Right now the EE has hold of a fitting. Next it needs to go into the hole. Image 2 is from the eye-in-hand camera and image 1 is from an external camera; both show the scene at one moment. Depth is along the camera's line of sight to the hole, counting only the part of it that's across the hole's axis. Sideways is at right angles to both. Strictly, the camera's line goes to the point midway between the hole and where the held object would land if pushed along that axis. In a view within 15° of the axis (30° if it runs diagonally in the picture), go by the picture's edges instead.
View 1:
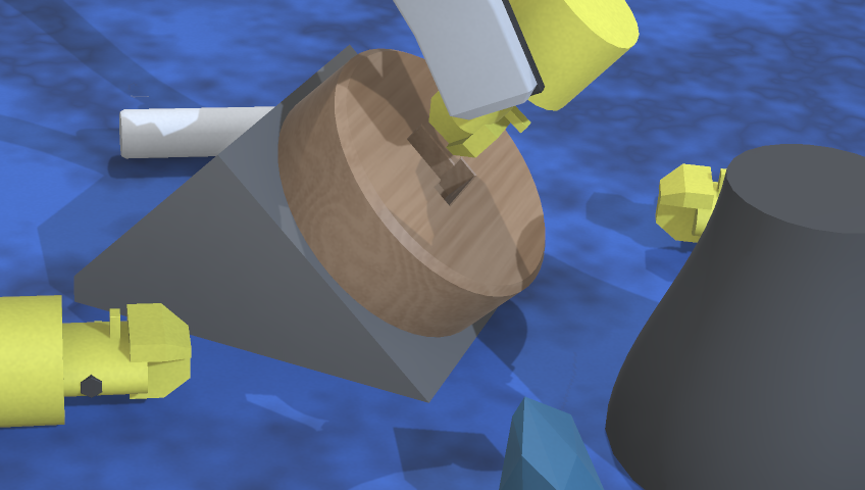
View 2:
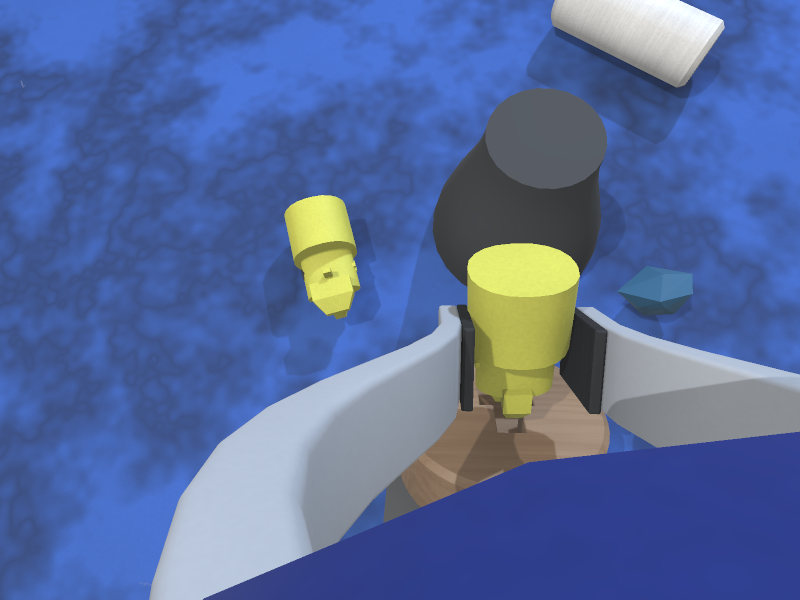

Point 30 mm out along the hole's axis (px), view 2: (519, 317)
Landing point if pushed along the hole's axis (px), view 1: (427, 147)
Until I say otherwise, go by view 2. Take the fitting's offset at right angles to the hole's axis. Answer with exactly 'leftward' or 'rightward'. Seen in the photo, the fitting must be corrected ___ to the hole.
leftward
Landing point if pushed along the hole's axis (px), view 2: (509, 421)
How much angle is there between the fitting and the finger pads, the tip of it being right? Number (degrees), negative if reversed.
+2.8
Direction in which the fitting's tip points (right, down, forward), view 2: [0.07, 0.83, 0.55]
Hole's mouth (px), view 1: (439, 161)
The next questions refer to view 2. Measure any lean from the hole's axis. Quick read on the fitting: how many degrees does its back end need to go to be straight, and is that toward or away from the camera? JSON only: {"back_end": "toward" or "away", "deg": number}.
{"back_end": "away", "deg": 4.6}
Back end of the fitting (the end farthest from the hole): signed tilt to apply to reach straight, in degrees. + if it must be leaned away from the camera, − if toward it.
4.6°
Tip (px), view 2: (511, 406)
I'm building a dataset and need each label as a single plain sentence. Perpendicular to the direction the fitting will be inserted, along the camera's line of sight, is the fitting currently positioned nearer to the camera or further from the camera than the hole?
It is positioned nearer to the camera.
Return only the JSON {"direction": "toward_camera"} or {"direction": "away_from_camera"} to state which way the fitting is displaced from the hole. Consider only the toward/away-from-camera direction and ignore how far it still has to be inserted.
{"direction": "toward_camera"}
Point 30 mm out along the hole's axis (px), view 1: (548, 78)
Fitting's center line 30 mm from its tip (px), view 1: (551, 36)
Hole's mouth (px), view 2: (508, 412)
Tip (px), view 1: (445, 133)
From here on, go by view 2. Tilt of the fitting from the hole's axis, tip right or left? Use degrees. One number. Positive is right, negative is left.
+1.9
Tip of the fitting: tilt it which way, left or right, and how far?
1.9° to the left
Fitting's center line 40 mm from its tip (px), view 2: (521, 273)
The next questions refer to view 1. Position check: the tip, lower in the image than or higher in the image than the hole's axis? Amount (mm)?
Higher, 3.5 mm
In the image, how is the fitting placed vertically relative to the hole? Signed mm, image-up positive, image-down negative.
+3.5 mm
